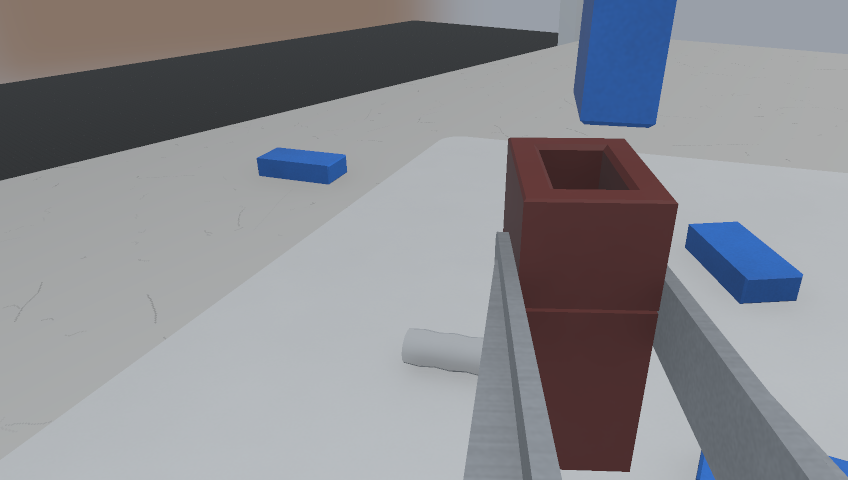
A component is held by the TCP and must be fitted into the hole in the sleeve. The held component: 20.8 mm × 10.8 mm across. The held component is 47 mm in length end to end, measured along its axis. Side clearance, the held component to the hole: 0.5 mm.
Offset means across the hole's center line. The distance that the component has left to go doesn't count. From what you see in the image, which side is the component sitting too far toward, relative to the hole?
The right
